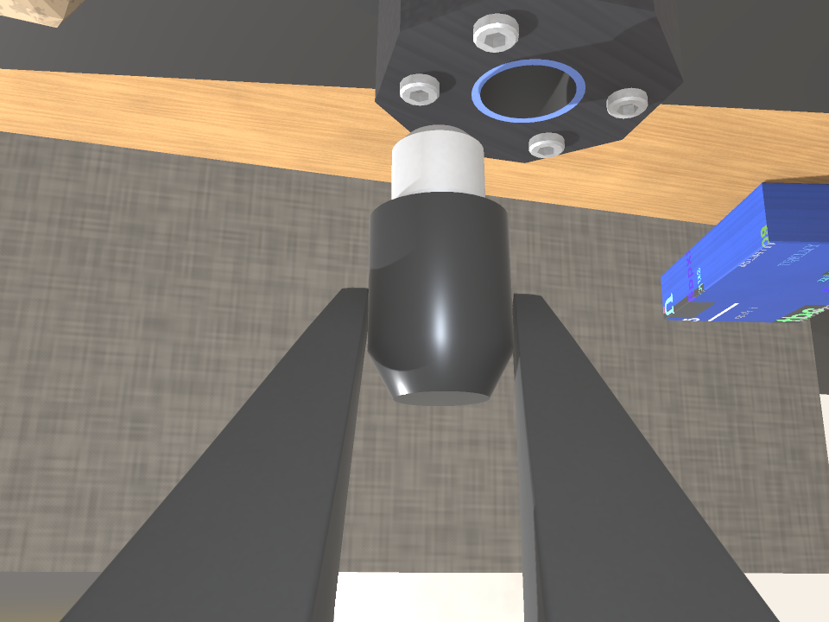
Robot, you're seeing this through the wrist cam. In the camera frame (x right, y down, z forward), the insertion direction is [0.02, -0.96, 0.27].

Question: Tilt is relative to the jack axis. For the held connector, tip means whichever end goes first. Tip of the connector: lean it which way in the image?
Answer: Right
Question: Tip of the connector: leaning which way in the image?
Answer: Left
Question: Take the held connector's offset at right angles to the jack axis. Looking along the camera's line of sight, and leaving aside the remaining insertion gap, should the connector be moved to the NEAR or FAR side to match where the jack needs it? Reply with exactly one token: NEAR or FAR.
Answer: NEAR
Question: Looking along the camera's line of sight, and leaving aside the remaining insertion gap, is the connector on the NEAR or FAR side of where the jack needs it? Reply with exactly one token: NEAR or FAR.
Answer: FAR
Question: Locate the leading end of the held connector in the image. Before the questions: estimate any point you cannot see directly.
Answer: (437, 141)
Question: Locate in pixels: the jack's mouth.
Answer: (527, 93)
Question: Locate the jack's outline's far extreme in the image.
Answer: (525, 118)
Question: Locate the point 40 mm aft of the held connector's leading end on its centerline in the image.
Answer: (441, 385)
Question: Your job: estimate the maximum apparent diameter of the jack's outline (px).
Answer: 96 px
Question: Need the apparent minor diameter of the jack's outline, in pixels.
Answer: 53 px
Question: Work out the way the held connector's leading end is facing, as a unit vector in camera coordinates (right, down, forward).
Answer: [0.00, -0.96, 0.27]
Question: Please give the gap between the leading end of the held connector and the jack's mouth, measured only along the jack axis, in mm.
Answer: 7.3 mm
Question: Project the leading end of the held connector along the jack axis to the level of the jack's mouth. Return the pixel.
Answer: (438, 101)
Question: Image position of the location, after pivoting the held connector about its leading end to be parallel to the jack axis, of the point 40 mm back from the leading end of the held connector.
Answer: (433, 385)
